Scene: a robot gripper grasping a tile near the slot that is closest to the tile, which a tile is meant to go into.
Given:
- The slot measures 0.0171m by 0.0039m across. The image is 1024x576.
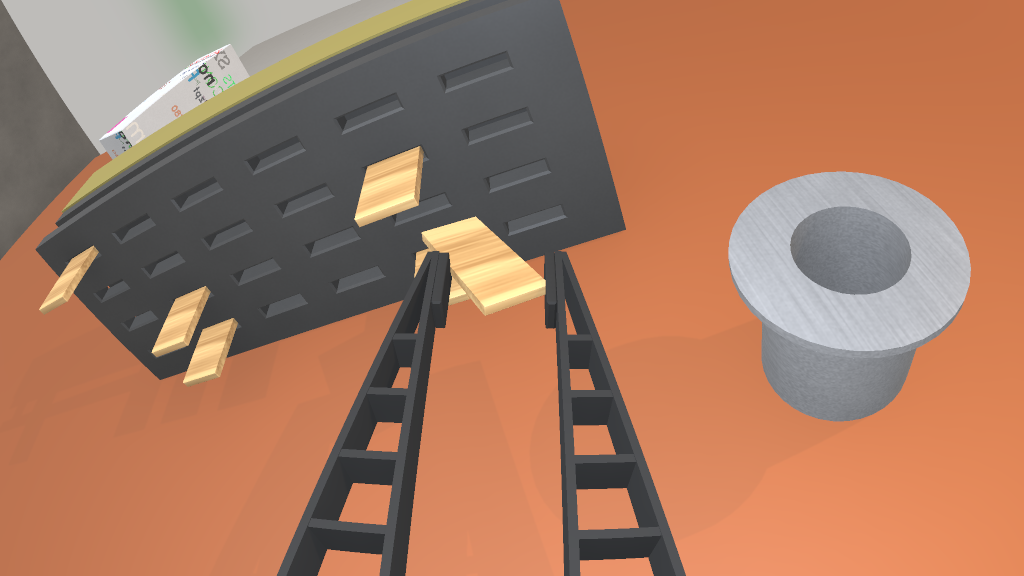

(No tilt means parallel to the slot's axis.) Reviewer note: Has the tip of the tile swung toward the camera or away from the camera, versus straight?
The tip has swung 12° away from the camera.

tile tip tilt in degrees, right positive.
-22

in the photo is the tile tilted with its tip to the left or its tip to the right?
left

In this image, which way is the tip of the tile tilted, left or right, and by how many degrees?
Left, 22 degrees

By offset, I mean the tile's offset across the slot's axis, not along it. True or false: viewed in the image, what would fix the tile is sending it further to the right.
False

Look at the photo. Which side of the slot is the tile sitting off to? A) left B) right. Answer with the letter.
B

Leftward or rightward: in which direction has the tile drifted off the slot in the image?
Rightward

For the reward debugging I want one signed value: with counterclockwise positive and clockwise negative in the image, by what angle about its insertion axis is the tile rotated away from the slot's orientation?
-18°
